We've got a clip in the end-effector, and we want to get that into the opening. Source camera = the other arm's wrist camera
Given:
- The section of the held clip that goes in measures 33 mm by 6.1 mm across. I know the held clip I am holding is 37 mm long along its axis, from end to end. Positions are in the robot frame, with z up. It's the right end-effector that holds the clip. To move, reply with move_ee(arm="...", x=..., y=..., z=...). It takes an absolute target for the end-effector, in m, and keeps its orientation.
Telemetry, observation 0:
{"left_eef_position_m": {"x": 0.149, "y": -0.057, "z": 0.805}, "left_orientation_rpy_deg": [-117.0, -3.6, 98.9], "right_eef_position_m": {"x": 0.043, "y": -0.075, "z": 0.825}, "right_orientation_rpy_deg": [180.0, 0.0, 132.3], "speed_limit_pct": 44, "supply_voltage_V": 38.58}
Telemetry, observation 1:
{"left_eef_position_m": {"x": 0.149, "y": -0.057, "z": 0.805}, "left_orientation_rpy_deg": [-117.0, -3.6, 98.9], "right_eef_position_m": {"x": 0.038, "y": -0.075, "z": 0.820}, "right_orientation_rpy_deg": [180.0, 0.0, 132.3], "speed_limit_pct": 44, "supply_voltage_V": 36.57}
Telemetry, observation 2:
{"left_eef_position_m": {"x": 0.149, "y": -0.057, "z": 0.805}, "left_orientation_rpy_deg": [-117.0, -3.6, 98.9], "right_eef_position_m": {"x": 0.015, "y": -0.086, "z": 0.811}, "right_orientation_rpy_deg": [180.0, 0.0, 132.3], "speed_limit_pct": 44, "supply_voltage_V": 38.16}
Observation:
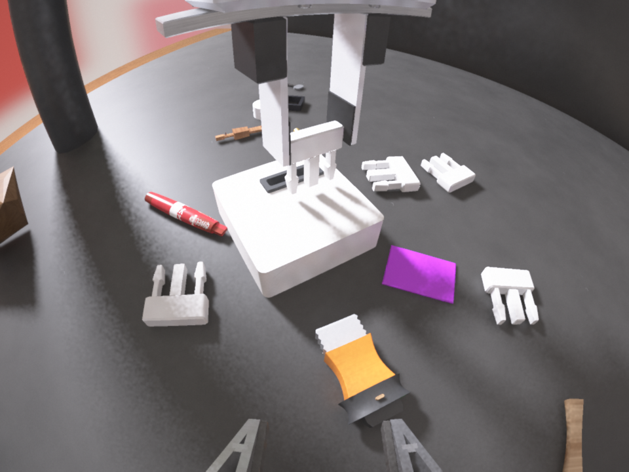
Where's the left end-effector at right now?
{"x": 0.149, "y": -0.057, "z": 0.805}
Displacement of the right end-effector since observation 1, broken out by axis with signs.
{"x": -0.023, "y": -0.011, "z": -0.009}
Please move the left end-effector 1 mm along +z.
move_ee(arm="left", x=0.149, y=-0.057, z=0.806)
